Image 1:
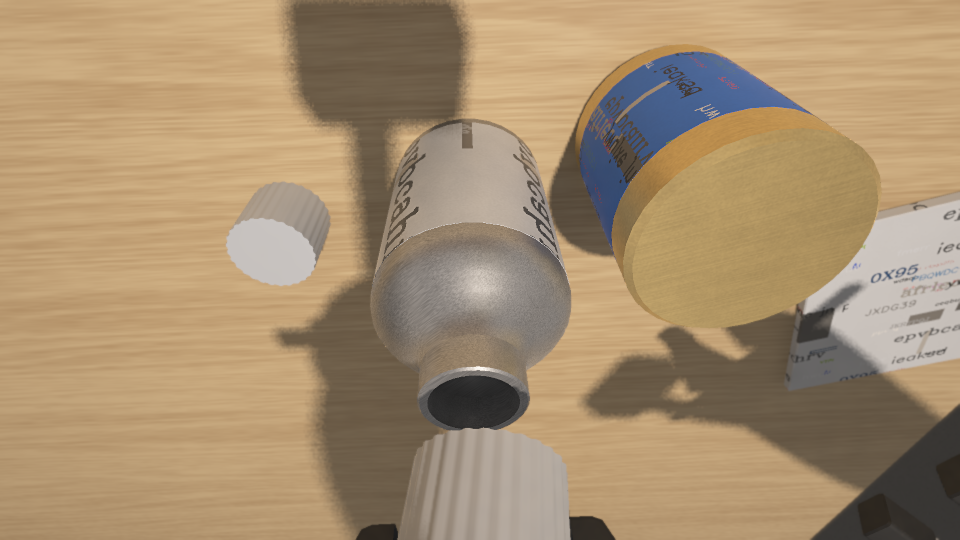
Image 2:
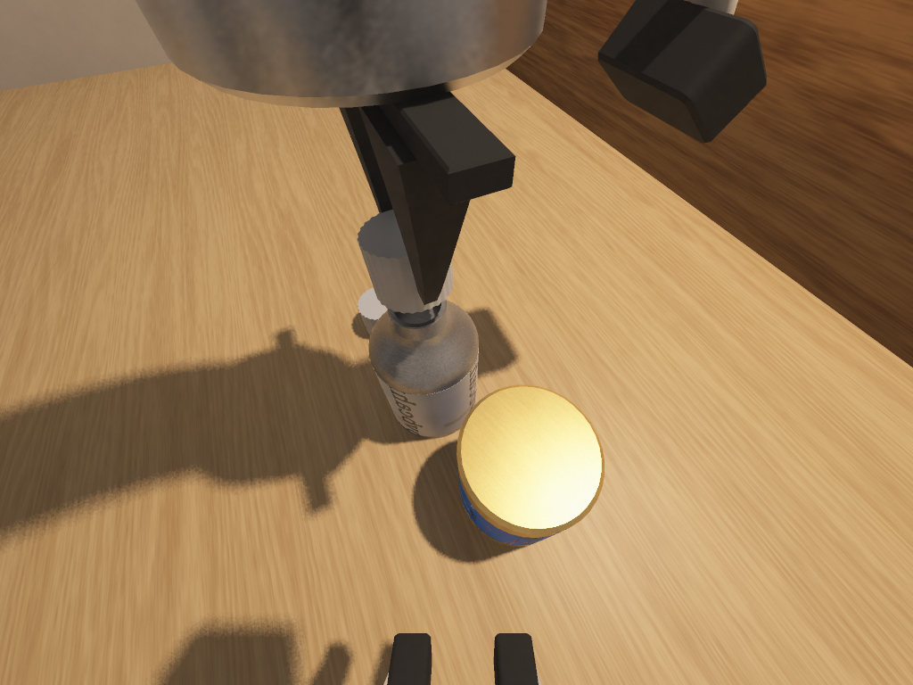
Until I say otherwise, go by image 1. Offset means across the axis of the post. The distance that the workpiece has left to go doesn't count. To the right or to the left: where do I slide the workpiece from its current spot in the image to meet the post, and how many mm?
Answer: To the left, 3.2 mm
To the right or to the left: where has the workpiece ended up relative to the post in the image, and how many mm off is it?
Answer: To the right, 3.2 mm
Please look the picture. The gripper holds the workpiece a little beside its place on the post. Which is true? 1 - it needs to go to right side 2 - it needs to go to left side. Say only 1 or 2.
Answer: 2
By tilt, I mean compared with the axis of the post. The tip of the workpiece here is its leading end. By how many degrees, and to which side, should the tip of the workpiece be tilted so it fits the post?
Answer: 7° to the left
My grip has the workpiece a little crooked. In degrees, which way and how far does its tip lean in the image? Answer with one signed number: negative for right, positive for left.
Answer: -7°
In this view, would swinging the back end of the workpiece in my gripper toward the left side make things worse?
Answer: Yes
